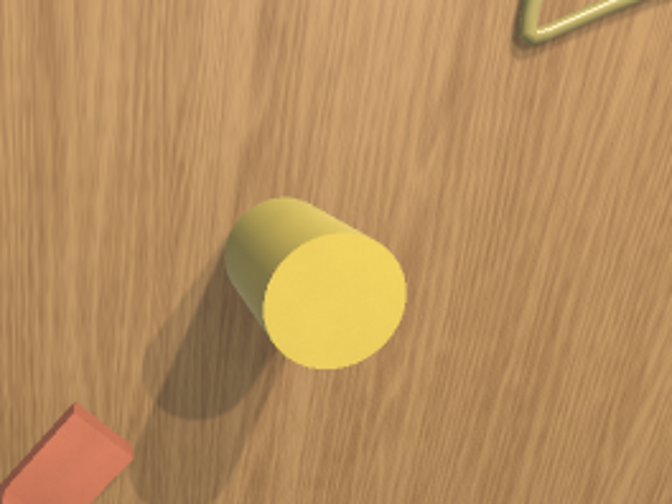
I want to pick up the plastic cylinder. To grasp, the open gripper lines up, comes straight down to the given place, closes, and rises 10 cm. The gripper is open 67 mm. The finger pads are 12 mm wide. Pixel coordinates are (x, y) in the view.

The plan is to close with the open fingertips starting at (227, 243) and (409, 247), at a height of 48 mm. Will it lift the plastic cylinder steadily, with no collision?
Yes.
